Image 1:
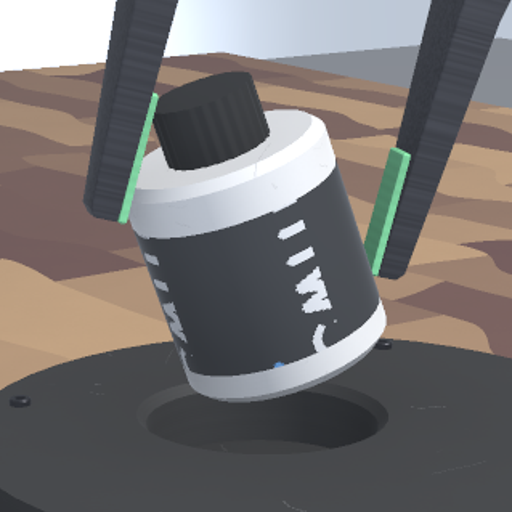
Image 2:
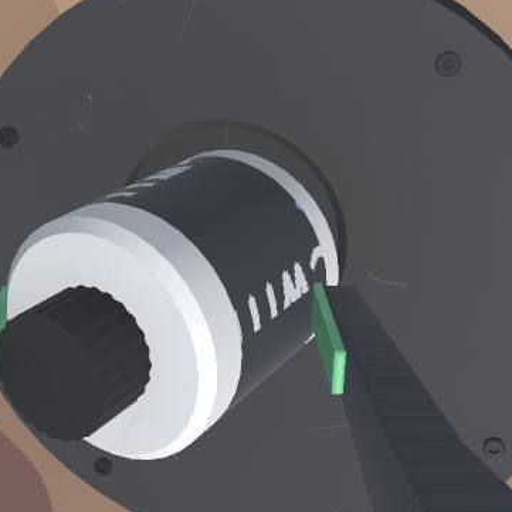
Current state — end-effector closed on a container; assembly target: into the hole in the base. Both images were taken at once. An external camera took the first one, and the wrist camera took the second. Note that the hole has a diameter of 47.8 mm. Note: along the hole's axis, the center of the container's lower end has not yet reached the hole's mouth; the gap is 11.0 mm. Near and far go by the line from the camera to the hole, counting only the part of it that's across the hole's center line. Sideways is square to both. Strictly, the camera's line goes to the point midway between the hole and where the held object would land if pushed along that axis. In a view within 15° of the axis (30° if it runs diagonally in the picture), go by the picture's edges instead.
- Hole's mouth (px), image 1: (262, 413)
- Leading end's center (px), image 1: (289, 356)
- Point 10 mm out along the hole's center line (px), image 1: (263, 366)
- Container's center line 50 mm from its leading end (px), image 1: (213, 132)
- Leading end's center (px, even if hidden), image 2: (243, 253)
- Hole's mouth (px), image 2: (222, 240)
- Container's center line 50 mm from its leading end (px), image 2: (83, 355)
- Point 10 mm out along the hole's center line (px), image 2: (212, 258)
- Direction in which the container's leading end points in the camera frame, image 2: [0.55, -0.35, 0.76]
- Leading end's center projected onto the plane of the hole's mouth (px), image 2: (253, 233)
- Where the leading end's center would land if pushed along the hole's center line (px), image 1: (289, 407)
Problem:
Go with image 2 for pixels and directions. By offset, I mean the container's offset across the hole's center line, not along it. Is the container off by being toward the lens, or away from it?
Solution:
Toward the lens, 4.8 mm.
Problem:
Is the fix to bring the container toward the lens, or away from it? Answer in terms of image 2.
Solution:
Away from the lens, 4.8 mm.
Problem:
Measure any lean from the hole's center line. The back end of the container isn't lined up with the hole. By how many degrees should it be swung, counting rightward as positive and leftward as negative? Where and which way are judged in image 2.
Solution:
+18°
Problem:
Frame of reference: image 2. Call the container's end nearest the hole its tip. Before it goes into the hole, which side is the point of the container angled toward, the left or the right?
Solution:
It's angled toward the right.
